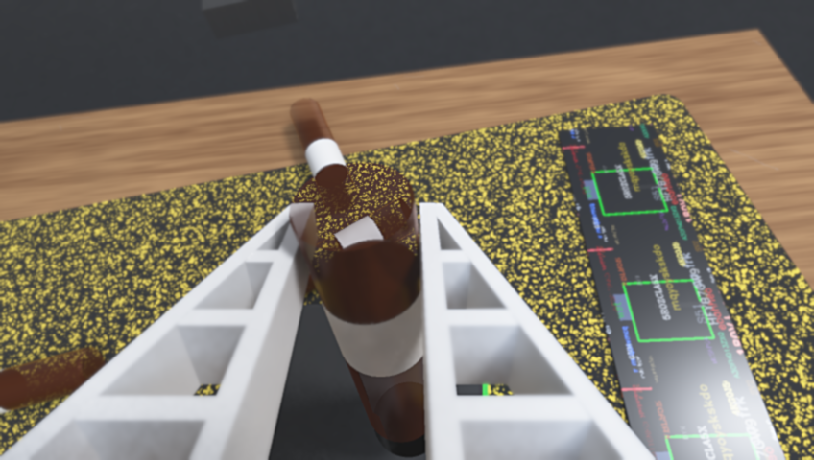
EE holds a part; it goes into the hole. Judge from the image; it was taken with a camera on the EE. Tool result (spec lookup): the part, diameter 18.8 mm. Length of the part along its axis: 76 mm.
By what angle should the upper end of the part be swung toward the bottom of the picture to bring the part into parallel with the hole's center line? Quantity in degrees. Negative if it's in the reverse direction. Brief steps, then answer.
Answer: Tip at (403, 406)
50 mm back along its center line: (376, 300)
If it were straight, that would be at (373, 346)
The difference has a component of 48.6 px toward the top of the picture
At about 5.24 px/mm, that's 48.6 / 5.24 = 9.3 mm
Its upper end leans asin(9.3 / 50) = 11° that way, so its tip points toward the bottom of the picture
=> 11
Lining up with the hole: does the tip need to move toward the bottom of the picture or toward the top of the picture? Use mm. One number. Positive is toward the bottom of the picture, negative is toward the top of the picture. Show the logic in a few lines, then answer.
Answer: Tip at (403, 406), hole at (408, 418)
Gap along the axis ≈ 14.6 mm
Pushed straight in, it lands at (408, 417)
Its miss has a component of 1.0 px toward the top of the picture
Scale that way ≈ 3.64 px/mm
Offset = 1.0 / 3.64 = 0.3 mm
=> 0.3
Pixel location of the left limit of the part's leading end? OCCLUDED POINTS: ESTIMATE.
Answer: (371, 407)
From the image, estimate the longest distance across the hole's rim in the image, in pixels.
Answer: 76 px
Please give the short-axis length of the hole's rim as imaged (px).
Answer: 71 px
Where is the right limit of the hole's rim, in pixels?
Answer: (444, 417)
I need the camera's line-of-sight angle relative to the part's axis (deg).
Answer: 23 deg
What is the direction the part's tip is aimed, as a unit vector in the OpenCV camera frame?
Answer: [0.09, 0.67, 0.73]
